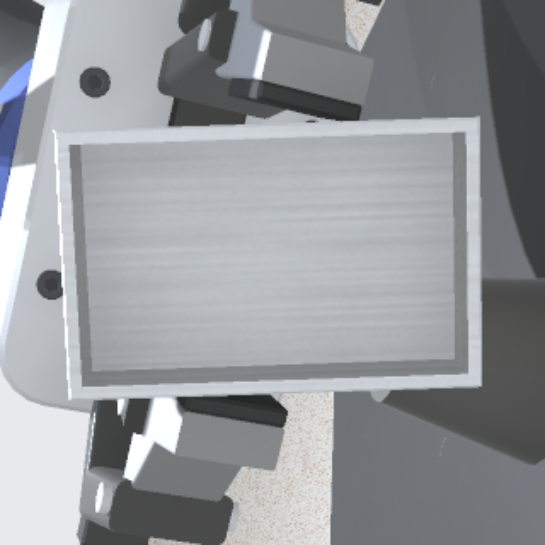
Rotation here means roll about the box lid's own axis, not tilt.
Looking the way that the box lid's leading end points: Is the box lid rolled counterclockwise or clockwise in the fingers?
Clockwise
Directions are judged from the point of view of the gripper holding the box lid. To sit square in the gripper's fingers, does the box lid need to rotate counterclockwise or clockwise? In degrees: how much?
Counterclockwise, 15.1°
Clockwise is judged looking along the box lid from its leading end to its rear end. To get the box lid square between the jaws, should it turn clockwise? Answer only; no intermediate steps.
Yes
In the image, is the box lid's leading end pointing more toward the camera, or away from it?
Toward
